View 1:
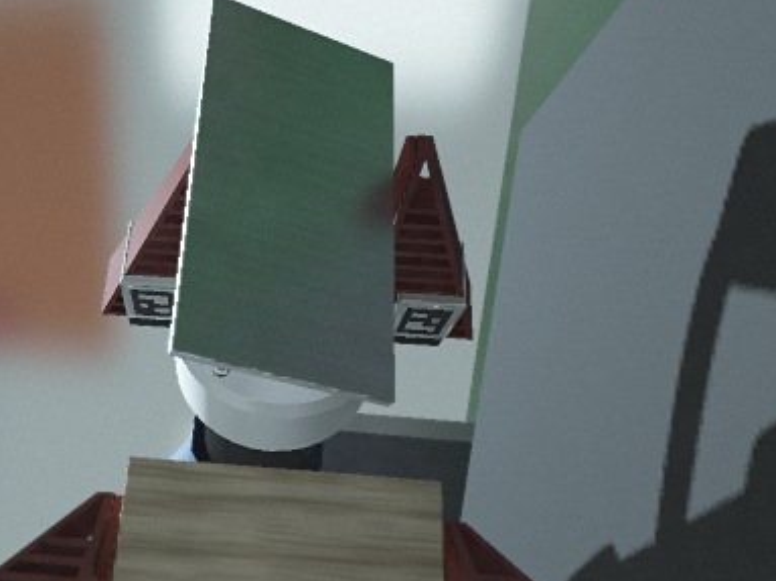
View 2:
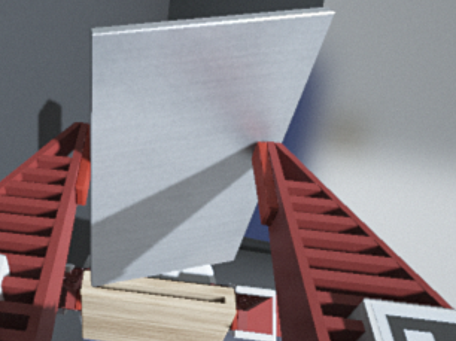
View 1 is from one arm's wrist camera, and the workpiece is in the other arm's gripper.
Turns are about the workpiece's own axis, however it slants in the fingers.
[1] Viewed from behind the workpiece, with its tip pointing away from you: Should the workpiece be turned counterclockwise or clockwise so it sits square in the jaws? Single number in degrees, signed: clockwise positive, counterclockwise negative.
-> 18
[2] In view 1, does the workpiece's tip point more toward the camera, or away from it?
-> Toward
